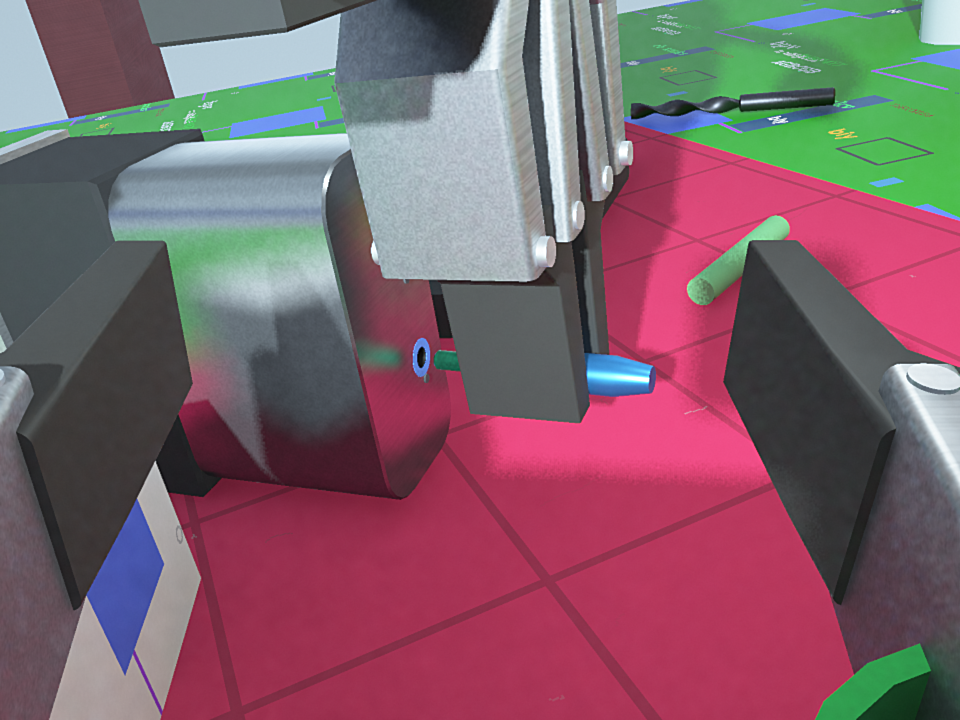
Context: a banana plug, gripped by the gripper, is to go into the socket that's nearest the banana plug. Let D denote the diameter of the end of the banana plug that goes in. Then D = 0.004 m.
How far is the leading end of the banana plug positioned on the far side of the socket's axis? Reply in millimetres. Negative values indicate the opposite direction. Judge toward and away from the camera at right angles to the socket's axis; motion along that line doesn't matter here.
-1.2

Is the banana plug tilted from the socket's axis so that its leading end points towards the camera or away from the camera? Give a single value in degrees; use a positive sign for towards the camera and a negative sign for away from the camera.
-4

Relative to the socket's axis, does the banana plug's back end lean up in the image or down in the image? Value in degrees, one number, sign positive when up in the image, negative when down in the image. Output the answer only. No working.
-2
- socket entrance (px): [421, 357]
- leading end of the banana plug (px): [436, 359]
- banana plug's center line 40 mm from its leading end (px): [624, 377]
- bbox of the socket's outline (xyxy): [416, 346, 426, 368]
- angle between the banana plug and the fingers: 90 deg
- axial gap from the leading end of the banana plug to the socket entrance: 4.1 mm
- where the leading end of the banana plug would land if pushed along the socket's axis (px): [418, 358]
